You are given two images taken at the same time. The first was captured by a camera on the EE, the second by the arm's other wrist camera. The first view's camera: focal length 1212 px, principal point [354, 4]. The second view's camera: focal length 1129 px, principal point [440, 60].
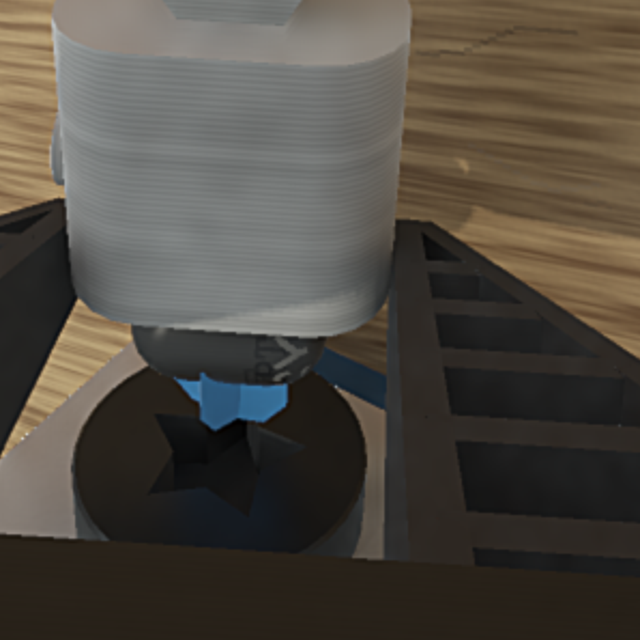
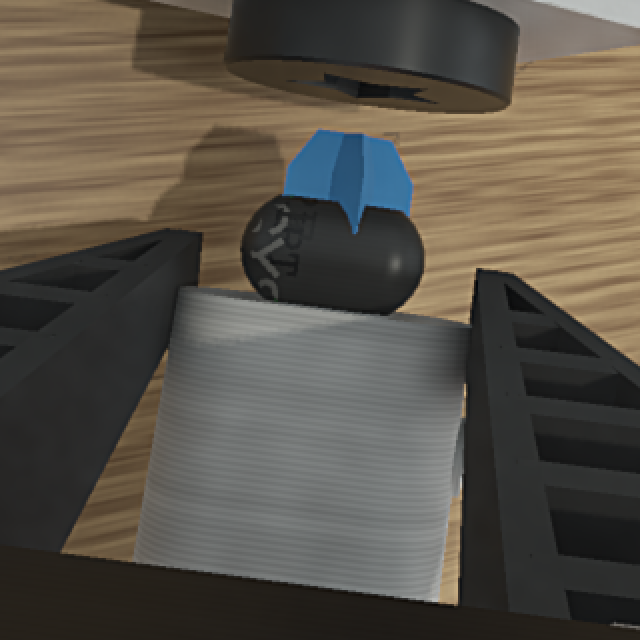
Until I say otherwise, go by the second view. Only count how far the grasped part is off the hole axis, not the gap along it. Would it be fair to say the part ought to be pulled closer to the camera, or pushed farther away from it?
pulled

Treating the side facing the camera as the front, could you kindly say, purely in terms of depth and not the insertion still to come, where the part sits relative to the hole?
Behind it

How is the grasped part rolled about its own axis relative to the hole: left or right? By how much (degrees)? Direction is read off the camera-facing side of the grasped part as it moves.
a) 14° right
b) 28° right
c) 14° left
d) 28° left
d

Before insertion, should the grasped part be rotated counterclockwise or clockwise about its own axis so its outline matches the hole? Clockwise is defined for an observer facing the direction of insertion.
Clockwise

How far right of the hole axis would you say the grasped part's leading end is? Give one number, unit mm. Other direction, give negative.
-1

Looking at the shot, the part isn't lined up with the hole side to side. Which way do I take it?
Right
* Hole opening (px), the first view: [221, 449]
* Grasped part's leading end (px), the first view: [233, 400]
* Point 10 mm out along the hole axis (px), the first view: [220, 376]
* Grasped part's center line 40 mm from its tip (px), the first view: [234, 63]
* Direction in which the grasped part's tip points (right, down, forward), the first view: [-0.05, 0.88, 0.47]
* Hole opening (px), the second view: [367, 89]
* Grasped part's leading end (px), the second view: [352, 135]
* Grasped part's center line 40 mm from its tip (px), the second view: [293, 535]
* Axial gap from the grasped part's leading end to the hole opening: 5 mm
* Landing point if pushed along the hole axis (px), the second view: [359, 91]
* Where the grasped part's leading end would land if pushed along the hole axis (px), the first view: [233, 434]

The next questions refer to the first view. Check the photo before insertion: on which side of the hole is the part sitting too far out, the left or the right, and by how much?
The right, 1 mm

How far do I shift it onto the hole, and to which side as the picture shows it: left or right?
1 mm to the left
